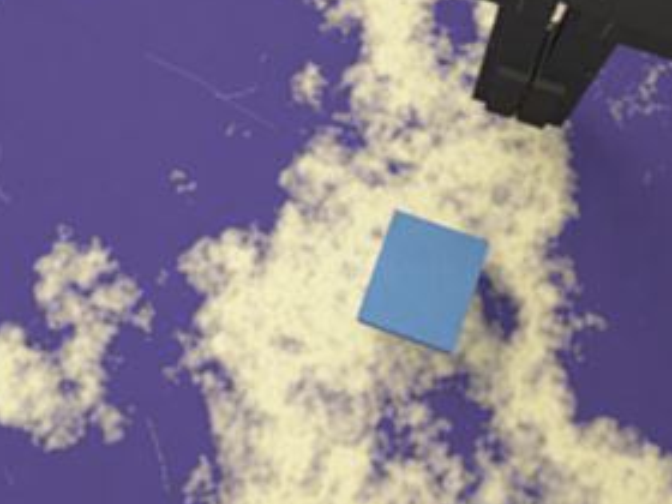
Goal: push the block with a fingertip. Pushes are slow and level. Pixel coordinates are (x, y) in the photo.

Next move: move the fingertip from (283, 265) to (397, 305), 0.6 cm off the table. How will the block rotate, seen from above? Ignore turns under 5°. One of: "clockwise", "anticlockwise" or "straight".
anticlockwise
